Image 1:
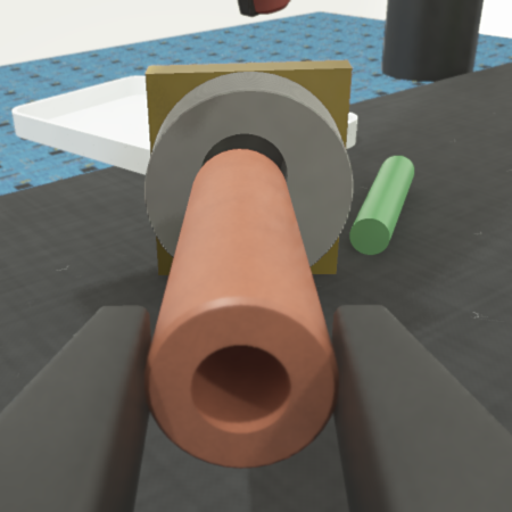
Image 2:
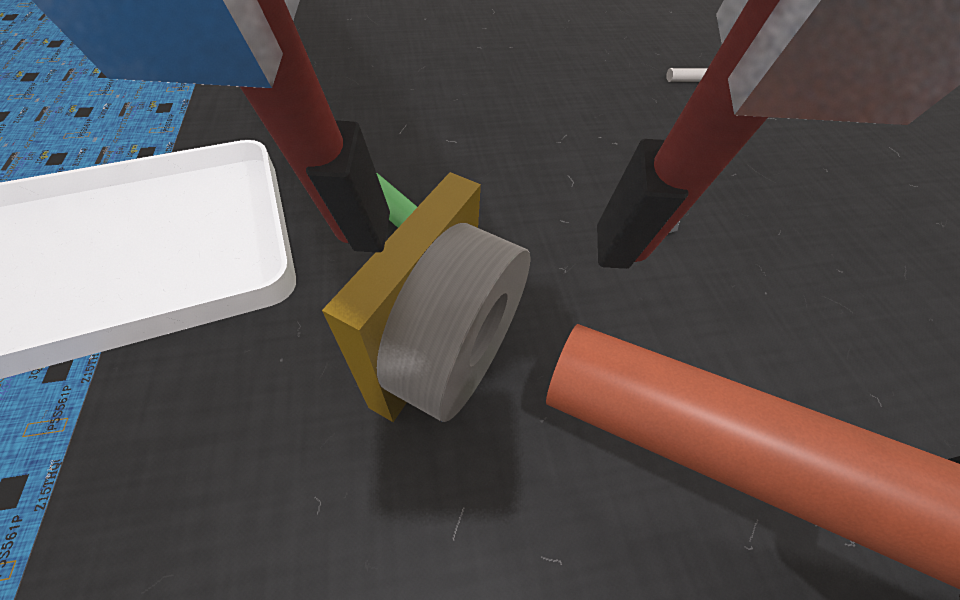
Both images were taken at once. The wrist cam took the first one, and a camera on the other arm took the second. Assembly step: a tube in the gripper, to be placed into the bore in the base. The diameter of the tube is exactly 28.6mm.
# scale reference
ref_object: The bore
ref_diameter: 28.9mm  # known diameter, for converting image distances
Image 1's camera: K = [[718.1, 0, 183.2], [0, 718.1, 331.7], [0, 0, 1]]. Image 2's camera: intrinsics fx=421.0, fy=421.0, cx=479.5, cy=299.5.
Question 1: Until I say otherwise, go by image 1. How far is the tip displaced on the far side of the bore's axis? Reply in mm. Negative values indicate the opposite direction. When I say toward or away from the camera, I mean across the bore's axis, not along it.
-4
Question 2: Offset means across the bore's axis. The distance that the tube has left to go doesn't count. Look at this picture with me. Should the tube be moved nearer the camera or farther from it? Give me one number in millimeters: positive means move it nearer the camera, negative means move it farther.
-4 mm
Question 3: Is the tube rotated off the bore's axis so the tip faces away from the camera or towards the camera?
Away
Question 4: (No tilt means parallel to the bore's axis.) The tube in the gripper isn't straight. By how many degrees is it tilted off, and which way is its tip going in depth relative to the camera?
8°, tip away from the camera
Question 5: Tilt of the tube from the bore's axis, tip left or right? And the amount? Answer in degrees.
0°
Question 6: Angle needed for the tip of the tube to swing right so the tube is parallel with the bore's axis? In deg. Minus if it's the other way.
0
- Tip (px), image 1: (239, 198)
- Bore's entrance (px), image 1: (243, 177)
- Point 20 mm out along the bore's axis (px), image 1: (243, 199)
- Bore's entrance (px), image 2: (489, 329)
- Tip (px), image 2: (563, 364)
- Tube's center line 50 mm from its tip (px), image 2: (725, 430)
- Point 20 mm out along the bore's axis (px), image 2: (540, 354)
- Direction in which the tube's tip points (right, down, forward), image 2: [-0.88, -0.33, 0.35]
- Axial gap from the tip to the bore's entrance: 28 mm
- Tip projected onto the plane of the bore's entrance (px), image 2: (488, 327)
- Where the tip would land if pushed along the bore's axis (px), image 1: (239, 166)
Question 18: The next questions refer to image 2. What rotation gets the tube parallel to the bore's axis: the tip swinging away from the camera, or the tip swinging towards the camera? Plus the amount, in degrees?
Towards, 7°
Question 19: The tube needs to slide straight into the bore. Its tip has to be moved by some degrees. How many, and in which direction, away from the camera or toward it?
7 degrees, toward the camera.
